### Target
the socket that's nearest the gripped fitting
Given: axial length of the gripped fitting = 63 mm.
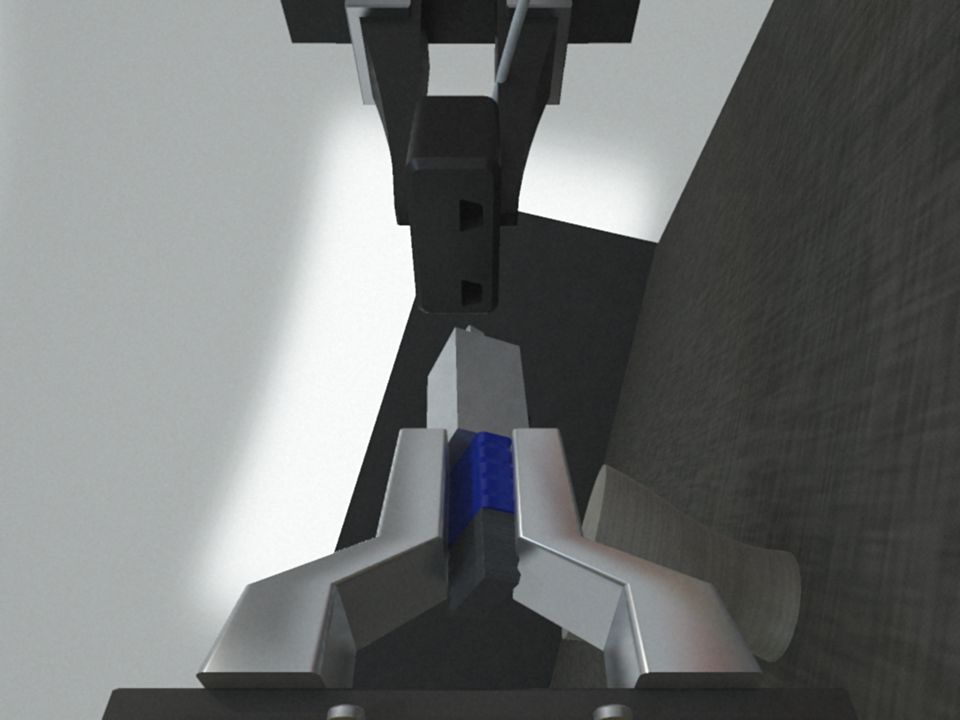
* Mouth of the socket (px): [471, 293]
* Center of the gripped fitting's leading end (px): [471, 338]
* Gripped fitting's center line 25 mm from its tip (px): [475, 421]
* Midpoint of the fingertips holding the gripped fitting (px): [479, 465]
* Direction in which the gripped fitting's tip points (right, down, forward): [-0.04, -0.71, 0.71]
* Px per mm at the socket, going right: 4.2
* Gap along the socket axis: 10.5 mm
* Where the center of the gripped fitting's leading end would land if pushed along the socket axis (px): [472, 308]
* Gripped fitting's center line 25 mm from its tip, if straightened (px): [470, 421]
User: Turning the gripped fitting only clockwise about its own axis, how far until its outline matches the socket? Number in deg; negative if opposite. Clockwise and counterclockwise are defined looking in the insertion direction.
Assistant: -23.8
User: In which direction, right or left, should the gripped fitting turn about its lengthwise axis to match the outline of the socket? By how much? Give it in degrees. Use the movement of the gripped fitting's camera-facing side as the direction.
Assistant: 23.8° left
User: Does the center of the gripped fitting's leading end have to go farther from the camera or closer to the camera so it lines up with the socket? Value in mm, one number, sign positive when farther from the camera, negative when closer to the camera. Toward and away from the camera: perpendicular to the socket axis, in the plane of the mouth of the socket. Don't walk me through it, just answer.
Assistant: -4.8
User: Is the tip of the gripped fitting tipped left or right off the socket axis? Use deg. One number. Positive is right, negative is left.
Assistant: -2.3
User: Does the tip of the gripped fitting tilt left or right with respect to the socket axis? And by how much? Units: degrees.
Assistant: 2.3° left
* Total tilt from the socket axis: 2.3°
